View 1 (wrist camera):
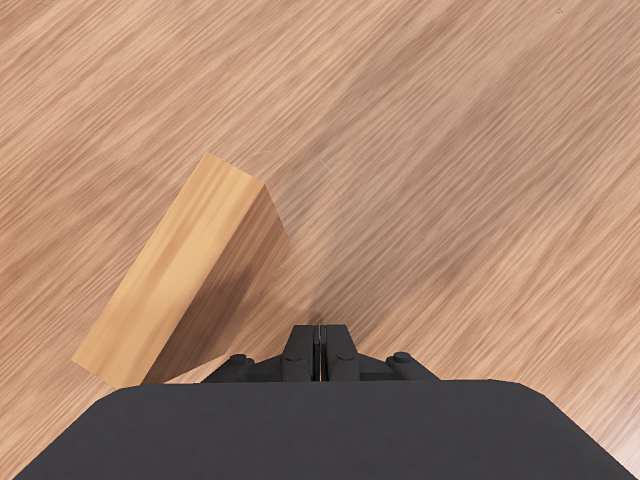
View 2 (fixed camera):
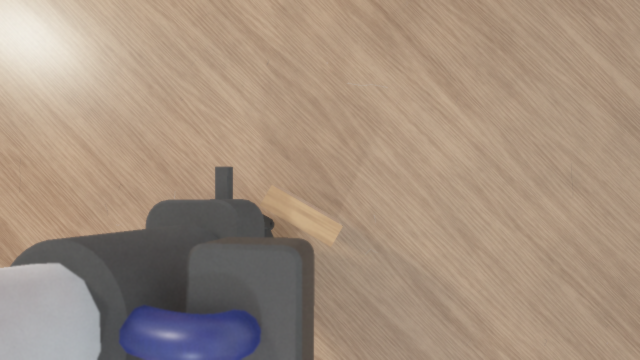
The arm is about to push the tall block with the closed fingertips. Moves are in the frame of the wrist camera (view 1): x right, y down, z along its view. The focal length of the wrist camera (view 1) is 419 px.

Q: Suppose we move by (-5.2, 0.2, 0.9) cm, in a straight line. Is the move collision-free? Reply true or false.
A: false
